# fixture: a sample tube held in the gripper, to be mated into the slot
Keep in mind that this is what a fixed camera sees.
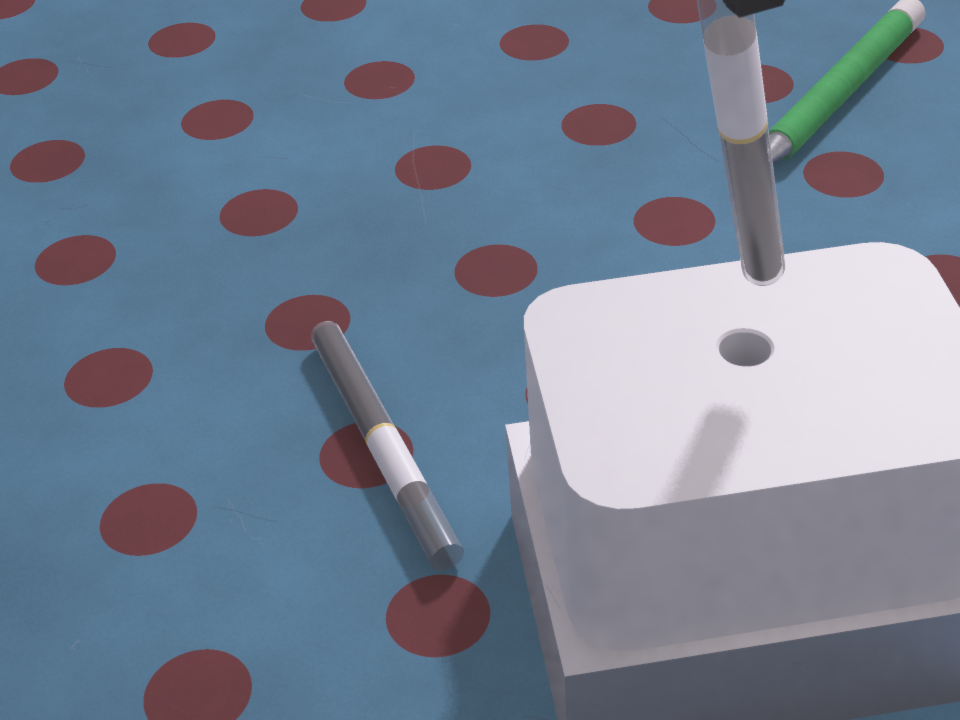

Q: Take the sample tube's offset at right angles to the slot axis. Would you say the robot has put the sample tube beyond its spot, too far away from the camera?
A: Yes
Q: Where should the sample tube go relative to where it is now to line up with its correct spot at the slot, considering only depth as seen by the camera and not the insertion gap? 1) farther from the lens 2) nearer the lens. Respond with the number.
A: 2
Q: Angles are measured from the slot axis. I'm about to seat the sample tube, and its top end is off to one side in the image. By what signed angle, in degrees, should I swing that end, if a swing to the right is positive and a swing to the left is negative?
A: 7°
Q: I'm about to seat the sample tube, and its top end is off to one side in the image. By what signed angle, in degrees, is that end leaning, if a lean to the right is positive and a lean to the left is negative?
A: -7°
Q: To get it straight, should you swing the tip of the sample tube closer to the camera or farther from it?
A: closer
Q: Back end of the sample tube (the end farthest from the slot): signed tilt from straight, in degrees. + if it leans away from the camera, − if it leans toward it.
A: -18°
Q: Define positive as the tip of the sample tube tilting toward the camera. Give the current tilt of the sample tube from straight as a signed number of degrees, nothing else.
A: -18
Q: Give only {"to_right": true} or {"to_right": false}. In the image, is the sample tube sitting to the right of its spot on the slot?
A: {"to_right": true}
